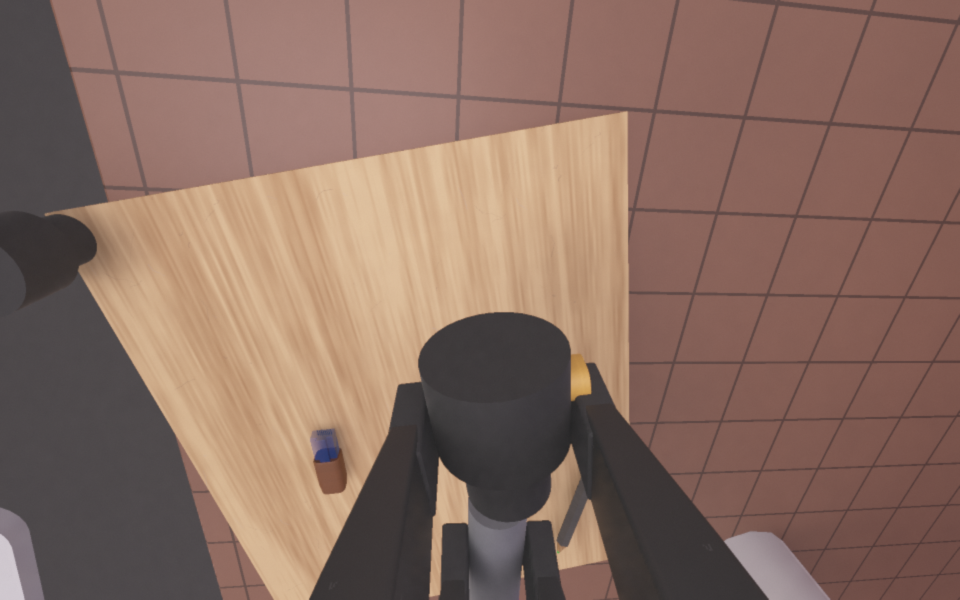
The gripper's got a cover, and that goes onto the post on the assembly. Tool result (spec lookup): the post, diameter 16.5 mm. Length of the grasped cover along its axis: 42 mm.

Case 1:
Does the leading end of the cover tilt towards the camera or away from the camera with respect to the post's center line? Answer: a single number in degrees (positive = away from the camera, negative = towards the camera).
-0.1
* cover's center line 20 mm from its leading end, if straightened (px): [512, 427]
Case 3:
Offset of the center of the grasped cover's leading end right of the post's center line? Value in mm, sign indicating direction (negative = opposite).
2.6
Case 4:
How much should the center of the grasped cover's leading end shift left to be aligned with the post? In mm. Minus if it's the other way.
2.6
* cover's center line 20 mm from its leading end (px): [502, 427]
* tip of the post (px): [498, 500]
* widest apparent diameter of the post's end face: 61 px
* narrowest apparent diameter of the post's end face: 54 px
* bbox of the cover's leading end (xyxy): [467, 450, 551, 523]
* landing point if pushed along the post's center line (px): [507, 506]
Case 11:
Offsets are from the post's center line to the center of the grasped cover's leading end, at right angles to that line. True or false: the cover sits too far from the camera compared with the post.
False
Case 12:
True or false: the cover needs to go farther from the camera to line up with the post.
True
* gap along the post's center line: 9.3 mm
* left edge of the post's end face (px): [468, 498]
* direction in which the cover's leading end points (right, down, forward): [0.11, 0.87, 0.48]
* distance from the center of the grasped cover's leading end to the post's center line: 2.9 mm
